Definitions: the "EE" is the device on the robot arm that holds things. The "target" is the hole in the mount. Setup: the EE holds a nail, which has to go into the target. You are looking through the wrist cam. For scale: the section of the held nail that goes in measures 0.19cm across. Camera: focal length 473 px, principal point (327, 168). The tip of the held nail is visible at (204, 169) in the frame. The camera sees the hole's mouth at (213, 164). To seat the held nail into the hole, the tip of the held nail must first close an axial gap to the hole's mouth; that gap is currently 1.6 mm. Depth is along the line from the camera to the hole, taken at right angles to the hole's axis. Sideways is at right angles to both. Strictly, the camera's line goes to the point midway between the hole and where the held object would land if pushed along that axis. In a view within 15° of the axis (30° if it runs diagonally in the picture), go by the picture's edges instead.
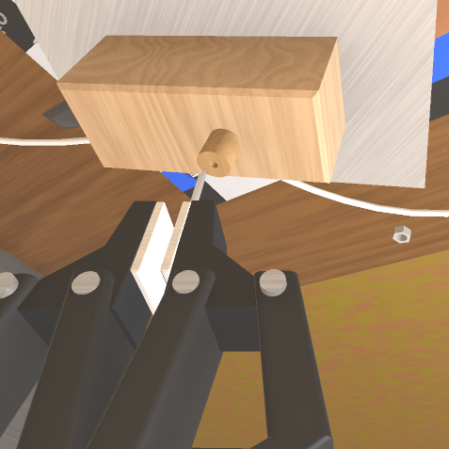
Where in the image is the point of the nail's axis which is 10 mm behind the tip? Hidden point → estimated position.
(196, 196)
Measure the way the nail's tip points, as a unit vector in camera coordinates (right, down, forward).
[0.01, -0.66, 0.75]
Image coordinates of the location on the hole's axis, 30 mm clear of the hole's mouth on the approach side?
(164, 257)
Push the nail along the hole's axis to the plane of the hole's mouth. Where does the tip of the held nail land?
(206, 164)
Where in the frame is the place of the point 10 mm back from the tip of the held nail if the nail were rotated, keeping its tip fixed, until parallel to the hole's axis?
(189, 196)
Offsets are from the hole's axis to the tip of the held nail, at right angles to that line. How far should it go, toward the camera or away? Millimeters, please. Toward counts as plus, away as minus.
+1 mm
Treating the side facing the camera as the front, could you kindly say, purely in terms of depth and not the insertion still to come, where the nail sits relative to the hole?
Behind it
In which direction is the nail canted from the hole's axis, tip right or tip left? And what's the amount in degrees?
left, 7.8 deg
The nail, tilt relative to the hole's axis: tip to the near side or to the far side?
far side
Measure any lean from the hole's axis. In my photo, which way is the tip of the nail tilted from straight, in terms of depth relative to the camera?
Away from the camera
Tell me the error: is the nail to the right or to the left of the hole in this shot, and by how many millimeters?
To the left, 2 millimeters
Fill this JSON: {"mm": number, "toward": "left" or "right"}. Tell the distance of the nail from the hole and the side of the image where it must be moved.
{"mm": 2, "toward": "right"}
